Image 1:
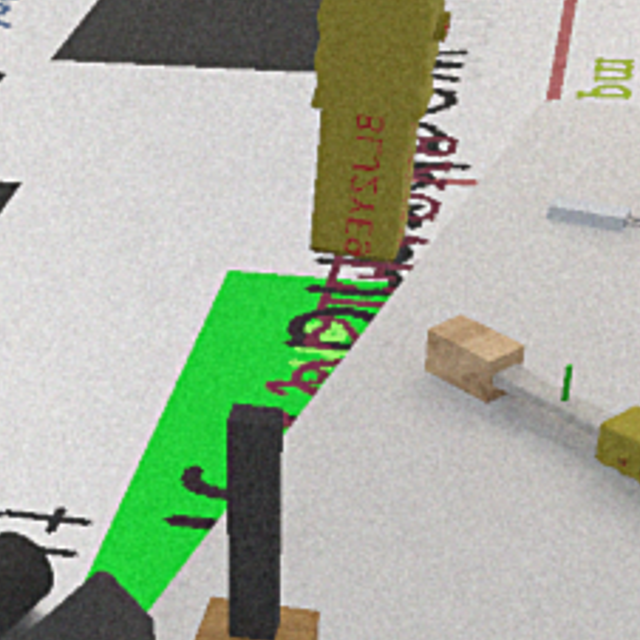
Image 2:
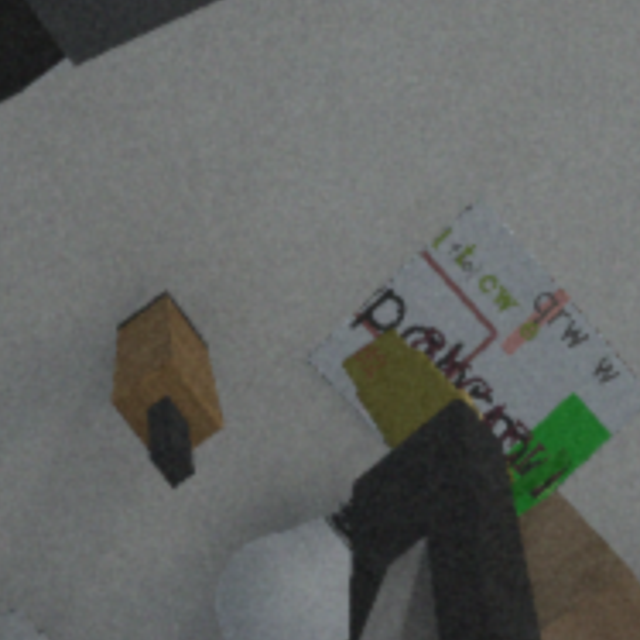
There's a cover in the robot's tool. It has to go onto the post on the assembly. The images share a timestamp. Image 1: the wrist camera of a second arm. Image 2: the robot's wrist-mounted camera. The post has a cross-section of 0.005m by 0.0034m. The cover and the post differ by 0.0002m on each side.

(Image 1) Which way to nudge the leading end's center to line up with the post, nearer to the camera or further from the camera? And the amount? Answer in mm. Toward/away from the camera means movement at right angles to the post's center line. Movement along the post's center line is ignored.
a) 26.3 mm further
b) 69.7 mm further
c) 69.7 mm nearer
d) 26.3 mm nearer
d
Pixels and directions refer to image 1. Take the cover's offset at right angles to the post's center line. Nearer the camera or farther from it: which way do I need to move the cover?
Nearer the camera.
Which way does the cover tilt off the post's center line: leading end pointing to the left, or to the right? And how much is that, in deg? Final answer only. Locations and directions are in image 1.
left, 3°
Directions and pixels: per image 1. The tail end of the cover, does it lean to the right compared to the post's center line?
yes
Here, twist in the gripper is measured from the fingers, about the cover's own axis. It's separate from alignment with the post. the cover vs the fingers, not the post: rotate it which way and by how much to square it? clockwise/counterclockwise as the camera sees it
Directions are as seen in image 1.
counterclockwise, 10°
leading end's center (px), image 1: (357, 243)
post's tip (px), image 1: (254, 414)
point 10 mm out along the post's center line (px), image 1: (254, 323)
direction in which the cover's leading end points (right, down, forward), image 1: [0.00, 0.77, 0.64]
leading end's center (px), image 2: (386, 375)
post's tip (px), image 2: (171, 465)
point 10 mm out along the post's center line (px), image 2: (173, 487)
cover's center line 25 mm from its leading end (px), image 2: (431, 433)
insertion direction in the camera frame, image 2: [-0.14, -0.18, 0.97]
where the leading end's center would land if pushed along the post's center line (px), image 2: (379, 366)
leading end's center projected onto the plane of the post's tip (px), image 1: (355, 287)
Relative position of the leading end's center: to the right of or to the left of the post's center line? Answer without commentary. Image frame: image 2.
right
